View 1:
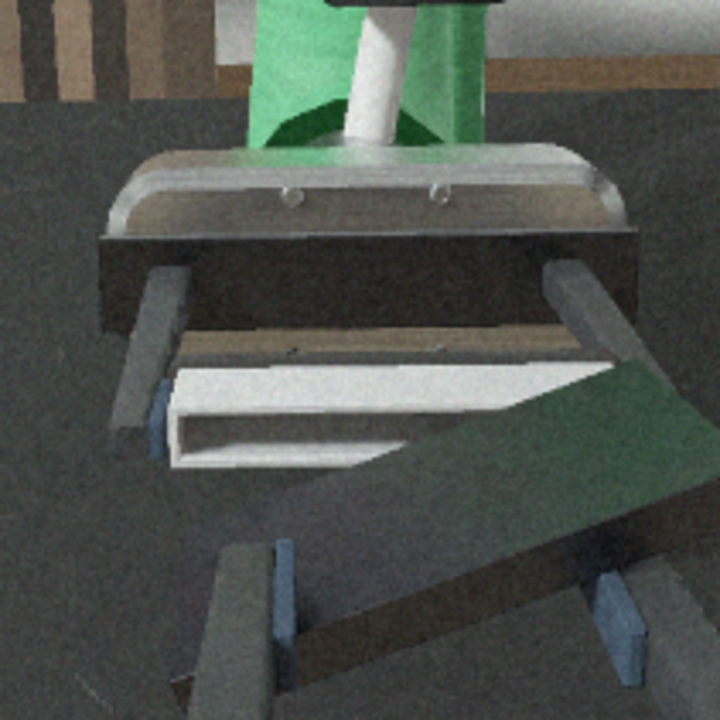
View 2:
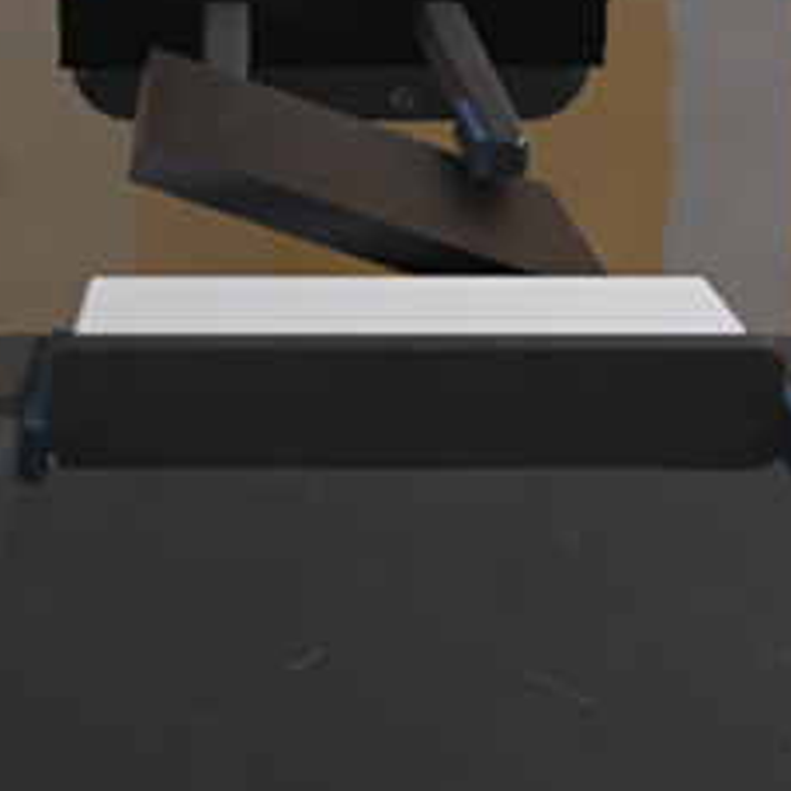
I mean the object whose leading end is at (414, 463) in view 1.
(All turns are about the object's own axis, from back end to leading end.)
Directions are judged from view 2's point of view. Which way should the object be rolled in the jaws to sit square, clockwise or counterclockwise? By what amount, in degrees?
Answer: counterclockwise, 20°
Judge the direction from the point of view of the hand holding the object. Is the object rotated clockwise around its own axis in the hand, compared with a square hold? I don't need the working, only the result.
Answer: no
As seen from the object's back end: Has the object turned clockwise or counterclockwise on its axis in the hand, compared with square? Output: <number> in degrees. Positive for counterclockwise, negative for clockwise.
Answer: 20
